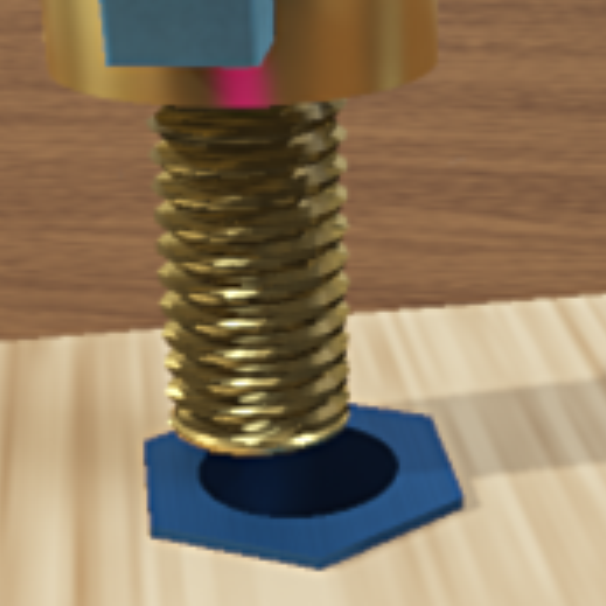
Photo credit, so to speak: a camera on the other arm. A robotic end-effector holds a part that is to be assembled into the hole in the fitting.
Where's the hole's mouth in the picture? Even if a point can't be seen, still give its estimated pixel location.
(298, 467)
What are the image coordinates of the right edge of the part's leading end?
(344, 417)
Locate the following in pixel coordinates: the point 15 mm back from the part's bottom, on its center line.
(253, 254)
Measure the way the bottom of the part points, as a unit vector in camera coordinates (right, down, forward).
[0.01, 0.90, 0.43]
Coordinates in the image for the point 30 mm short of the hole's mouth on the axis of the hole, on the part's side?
(282, 123)
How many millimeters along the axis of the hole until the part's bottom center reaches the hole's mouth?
2.5 mm
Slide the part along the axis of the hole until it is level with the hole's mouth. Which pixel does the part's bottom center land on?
(261, 445)
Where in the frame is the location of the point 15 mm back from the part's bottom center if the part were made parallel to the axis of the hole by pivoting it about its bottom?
(251, 257)
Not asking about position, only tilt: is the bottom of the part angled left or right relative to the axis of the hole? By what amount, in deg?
left, 1°
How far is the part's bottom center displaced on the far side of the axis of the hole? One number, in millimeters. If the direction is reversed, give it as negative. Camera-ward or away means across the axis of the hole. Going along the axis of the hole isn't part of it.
4.3
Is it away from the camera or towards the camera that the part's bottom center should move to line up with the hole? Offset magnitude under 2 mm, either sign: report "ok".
towards
